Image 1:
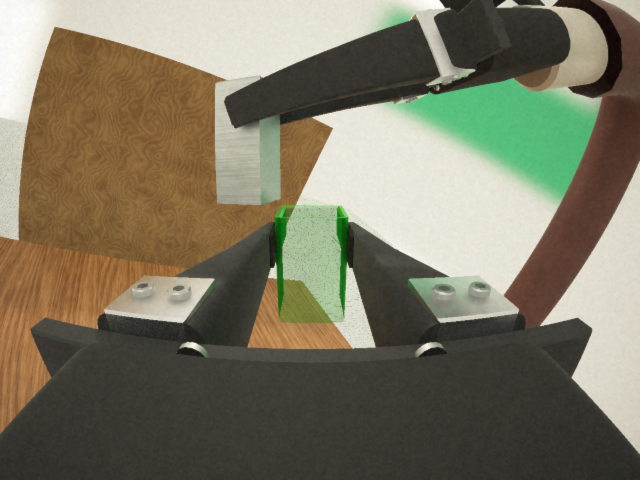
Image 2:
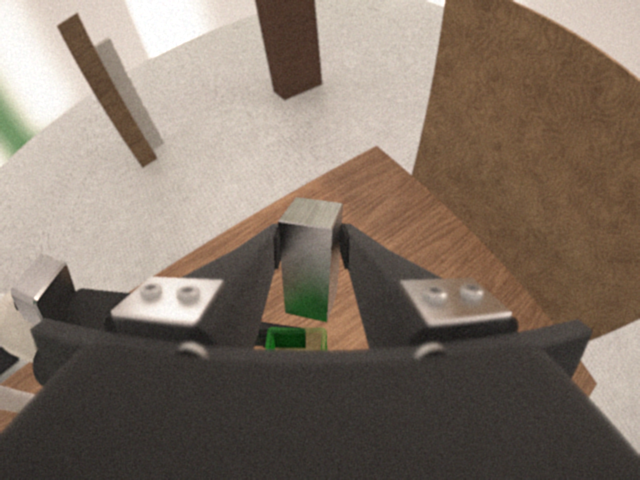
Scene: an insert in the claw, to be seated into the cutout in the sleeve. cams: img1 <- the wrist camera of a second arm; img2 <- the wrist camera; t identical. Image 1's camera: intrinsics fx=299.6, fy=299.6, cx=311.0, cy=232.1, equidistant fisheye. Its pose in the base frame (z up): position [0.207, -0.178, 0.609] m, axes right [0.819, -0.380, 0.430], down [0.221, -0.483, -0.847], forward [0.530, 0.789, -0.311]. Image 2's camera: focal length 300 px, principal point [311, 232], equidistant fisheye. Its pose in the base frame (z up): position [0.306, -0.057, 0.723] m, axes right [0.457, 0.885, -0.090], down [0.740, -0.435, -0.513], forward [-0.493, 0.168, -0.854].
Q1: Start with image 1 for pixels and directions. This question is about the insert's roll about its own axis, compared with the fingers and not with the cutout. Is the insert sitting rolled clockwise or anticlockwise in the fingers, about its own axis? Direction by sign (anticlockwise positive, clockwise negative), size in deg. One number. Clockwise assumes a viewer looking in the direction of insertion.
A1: -16
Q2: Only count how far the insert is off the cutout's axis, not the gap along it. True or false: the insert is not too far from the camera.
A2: False
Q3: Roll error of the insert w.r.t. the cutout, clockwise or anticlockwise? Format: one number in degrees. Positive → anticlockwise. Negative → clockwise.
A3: -16
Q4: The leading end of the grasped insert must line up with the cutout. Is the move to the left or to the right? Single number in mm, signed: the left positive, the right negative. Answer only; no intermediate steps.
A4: -29.0
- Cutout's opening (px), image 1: [311, 210]
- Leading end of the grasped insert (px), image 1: [250, 201]
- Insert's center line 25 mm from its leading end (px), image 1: [248, 150]
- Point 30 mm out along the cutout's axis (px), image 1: [311, 144]
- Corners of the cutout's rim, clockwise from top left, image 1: [286, 206], [336, 206], [342, 216], [281, 216]
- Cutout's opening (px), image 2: [296, 351]
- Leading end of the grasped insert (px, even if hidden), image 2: [311, 303]
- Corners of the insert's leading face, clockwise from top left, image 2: [299, 286], [335, 294], [326, 322], [286, 313]
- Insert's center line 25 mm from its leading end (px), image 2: [312, 269]
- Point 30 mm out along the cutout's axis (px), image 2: [293, 312]
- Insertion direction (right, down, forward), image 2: [0.00, 0.83, 0.55]
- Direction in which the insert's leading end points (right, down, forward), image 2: [0.00, 0.83, 0.55]
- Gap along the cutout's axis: 3.2 mm
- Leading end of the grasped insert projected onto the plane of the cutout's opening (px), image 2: [311, 307]
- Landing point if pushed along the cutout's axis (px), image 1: [250, 208]
